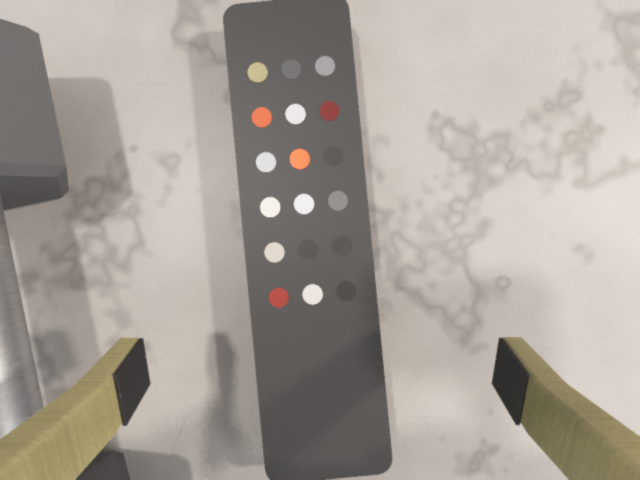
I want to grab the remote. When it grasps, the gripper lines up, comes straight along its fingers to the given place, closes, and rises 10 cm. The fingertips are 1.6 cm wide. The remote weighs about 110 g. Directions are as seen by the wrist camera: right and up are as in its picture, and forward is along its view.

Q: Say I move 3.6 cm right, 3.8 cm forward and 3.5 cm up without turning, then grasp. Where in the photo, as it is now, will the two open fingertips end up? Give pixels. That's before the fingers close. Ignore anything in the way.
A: (283, 238) and (548, 238)

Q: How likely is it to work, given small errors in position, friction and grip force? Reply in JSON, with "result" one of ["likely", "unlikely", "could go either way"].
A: {"result": "unlikely"}

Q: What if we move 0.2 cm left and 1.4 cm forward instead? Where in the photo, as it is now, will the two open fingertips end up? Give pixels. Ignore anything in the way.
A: (158, 348) and (470, 348)

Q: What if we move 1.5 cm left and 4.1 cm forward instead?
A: (150, 331) and (410, 331)
